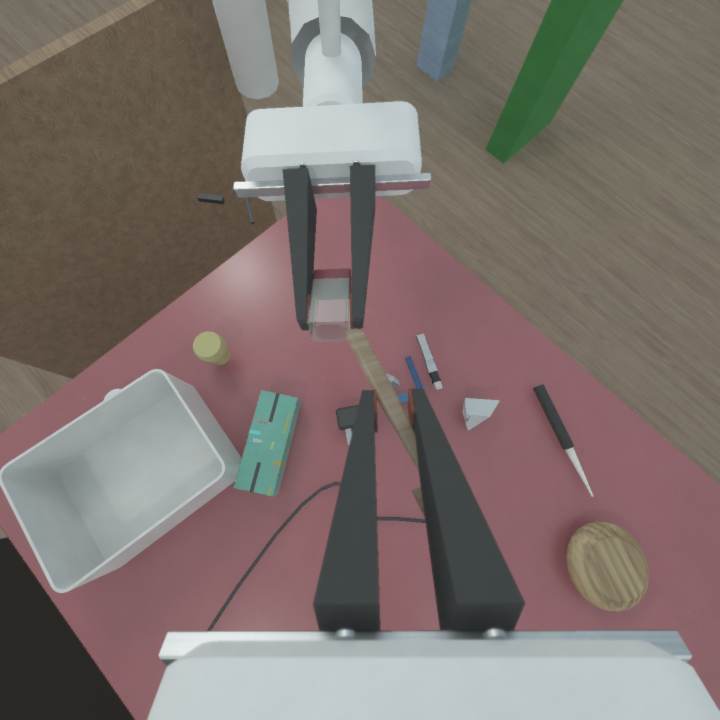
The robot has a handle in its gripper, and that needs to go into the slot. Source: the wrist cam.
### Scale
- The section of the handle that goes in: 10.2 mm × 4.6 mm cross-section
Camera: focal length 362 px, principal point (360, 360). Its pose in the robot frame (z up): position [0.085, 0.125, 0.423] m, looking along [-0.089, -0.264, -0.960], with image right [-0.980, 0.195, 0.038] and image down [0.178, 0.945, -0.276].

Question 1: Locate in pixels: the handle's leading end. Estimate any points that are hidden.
(352, 330)
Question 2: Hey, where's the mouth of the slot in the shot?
(330, 332)
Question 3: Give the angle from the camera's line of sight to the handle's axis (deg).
52
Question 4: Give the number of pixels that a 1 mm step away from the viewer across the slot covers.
1.2
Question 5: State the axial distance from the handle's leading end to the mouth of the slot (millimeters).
1
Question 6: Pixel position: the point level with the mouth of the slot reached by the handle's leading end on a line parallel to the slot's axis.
(352, 329)
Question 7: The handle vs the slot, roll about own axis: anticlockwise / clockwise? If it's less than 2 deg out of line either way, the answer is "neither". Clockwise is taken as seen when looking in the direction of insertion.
Clockwise
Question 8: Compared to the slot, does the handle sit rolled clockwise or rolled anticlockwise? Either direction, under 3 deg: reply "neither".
Clockwise
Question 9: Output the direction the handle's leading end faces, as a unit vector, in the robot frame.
[0.19, -0.92, -0.33]
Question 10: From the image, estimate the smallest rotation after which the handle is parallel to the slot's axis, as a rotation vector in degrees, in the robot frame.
[3, 8, -20]
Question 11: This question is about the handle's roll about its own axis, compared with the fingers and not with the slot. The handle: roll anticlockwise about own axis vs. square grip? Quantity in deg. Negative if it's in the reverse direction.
-9
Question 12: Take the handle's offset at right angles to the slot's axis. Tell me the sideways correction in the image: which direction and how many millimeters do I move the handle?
Left, 13 mm
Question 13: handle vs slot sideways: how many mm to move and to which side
13 mm, left
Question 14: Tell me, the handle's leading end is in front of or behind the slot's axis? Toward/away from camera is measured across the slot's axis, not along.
In front
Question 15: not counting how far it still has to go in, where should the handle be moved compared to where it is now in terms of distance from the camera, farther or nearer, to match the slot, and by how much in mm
farther, 3 mm
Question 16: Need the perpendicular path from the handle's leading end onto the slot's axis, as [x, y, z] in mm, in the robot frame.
[12.8, -1.6, -2.7]
